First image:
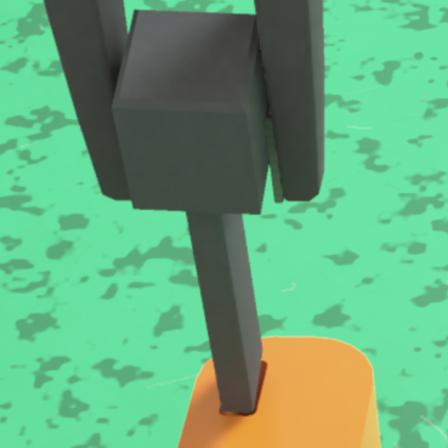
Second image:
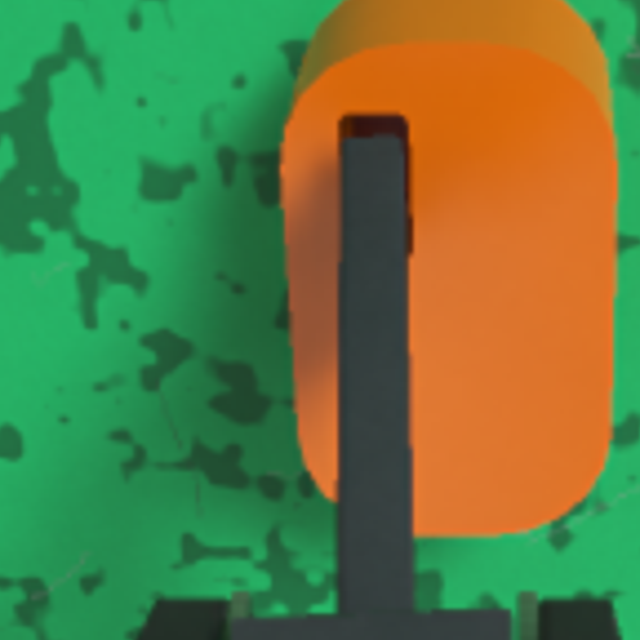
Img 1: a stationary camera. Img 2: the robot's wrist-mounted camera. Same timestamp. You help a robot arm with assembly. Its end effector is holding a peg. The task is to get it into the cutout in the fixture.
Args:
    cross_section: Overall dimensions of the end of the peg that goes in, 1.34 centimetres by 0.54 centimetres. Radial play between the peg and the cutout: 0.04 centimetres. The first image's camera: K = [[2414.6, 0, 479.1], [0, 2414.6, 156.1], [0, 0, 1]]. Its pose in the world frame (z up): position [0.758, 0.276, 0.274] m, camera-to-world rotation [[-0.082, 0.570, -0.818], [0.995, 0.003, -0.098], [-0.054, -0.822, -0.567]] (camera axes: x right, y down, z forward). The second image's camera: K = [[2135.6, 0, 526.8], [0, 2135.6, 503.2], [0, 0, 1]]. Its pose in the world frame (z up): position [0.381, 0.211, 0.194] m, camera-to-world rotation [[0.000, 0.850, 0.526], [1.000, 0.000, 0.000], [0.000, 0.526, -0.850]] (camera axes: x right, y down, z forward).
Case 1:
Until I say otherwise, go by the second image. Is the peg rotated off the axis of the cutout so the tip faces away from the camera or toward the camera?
toward

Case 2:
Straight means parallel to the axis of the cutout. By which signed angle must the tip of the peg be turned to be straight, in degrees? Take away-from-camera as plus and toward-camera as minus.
+15°

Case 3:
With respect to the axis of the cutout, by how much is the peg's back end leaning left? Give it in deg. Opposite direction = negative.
-6

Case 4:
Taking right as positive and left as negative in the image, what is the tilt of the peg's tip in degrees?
-6°
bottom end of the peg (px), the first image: x=242, y=378
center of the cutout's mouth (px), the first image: x=243, y=387
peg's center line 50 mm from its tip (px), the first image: x=210, y=186
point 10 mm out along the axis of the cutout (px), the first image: x=236, y=340
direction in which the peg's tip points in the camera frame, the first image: [0.02, 0.64, 0.77]
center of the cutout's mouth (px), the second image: x=375, y=188
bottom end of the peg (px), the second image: x=374, y=198
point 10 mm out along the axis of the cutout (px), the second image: x=368, y=236
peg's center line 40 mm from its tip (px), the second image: x=377, y=535
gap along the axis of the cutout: 2.0 mm
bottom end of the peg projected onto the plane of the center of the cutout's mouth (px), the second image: x=375, y=189
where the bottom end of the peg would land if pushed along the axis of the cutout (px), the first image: x=243, y=387

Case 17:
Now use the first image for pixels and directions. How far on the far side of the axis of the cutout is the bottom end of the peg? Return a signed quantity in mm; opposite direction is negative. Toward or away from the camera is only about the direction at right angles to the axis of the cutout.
0.0
